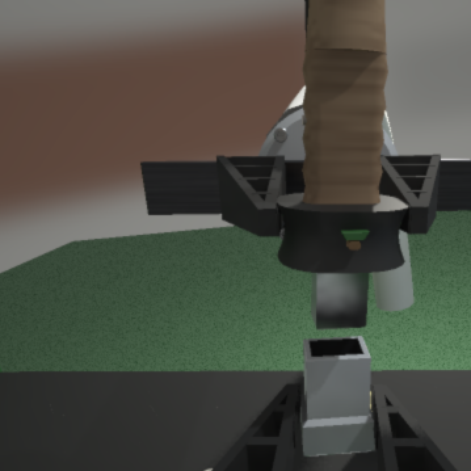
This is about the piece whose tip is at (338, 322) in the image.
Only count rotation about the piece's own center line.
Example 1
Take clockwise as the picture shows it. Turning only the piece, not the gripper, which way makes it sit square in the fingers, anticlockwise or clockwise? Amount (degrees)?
Clockwise, 7°
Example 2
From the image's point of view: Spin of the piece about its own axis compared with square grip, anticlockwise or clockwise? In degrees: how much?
Anticlockwise, 7°
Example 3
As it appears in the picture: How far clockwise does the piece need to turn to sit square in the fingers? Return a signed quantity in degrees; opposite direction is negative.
7
